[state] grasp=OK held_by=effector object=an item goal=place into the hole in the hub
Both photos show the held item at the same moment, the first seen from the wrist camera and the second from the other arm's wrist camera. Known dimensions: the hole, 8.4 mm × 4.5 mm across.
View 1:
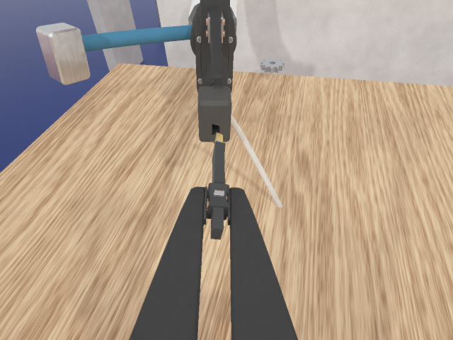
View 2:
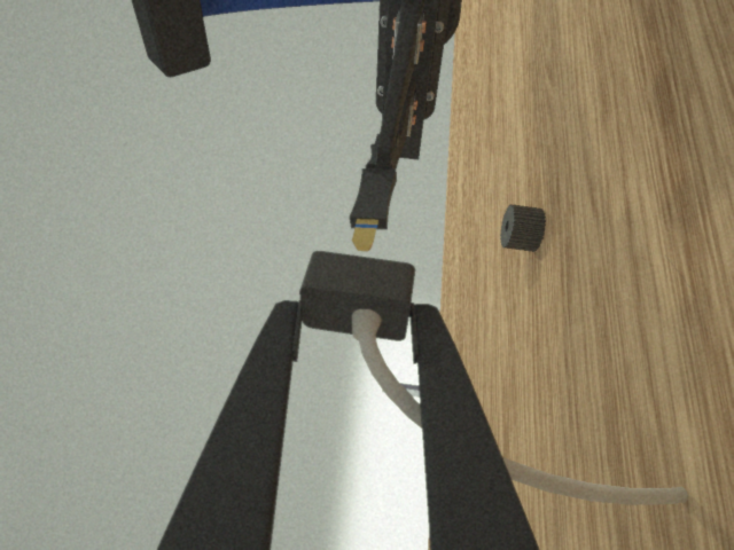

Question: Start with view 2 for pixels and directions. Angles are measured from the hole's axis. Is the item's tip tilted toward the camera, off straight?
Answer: No.

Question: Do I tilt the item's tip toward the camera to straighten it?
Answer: Yes.

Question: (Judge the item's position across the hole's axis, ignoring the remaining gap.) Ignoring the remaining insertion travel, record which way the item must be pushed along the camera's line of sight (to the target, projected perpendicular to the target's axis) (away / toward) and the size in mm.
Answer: Toward, 2.0 mm

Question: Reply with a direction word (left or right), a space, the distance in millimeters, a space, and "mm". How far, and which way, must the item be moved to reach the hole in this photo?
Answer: right 5.8 mm

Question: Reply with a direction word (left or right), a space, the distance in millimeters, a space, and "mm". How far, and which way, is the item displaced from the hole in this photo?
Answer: left 5.8 mm

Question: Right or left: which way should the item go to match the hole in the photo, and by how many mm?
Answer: Right, 5.8 mm
